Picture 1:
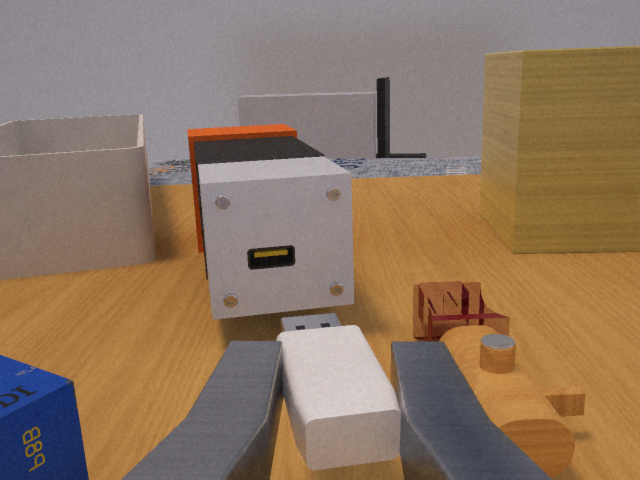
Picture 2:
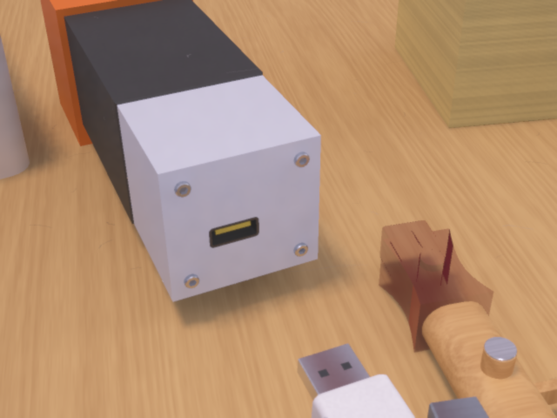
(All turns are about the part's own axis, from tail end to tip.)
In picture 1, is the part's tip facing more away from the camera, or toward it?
away
